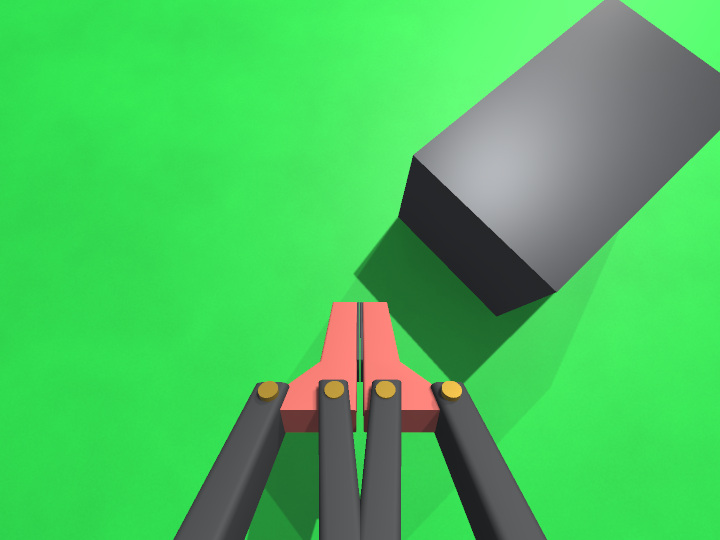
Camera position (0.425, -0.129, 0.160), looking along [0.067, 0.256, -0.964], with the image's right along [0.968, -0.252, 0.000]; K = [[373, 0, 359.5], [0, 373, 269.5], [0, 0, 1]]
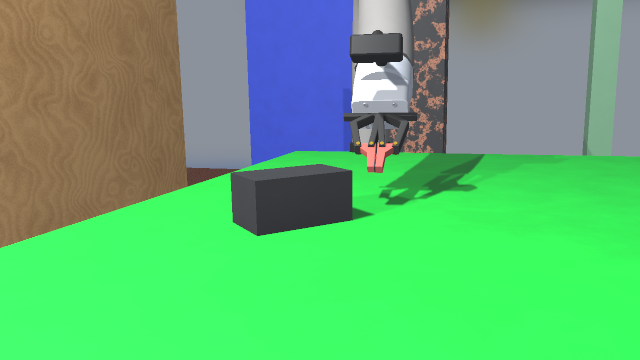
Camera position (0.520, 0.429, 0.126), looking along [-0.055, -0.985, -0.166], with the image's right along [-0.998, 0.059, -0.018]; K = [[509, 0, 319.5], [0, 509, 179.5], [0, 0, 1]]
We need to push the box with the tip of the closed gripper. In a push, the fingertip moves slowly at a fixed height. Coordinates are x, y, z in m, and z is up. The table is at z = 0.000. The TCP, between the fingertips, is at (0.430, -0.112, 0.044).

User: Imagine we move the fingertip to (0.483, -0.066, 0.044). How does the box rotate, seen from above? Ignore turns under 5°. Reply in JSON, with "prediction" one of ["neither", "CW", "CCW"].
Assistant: {"prediction": "CW"}

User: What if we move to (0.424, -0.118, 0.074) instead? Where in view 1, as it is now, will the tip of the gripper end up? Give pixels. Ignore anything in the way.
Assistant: (340, 324)
